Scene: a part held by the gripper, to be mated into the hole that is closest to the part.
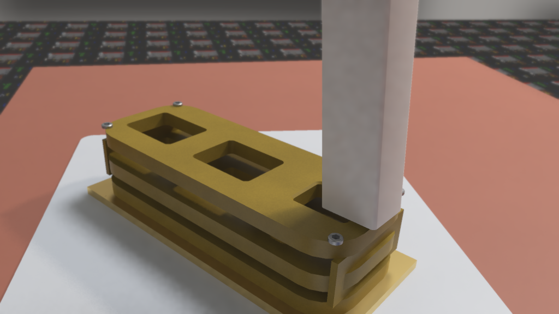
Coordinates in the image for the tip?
[360, 208]

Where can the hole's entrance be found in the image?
[330, 200]

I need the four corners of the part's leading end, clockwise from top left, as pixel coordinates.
[320, 206], [349, 187], [402, 209], [374, 231]

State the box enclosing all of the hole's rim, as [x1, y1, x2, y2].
[291, 181, 370, 222]

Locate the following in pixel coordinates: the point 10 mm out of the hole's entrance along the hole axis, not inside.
[333, 179]

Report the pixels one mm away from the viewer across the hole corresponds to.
1.2

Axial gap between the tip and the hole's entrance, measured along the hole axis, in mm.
2.4 mm

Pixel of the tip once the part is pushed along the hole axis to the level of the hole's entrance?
[360, 212]

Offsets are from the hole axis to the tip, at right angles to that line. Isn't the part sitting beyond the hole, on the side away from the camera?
No

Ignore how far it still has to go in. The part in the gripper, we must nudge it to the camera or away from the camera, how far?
Away from the camera, 6.6 mm.

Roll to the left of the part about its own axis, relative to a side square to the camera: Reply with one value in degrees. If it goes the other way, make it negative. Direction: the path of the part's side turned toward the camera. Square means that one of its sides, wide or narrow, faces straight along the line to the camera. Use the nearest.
34

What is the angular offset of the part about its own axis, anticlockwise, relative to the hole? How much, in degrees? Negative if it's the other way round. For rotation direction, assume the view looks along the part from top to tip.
-4

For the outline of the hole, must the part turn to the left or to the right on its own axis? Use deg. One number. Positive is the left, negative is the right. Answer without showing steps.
-4

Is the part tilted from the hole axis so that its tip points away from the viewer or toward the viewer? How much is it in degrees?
away, 1 degree

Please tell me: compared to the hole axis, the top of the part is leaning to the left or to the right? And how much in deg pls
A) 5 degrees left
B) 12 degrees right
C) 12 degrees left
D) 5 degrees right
A
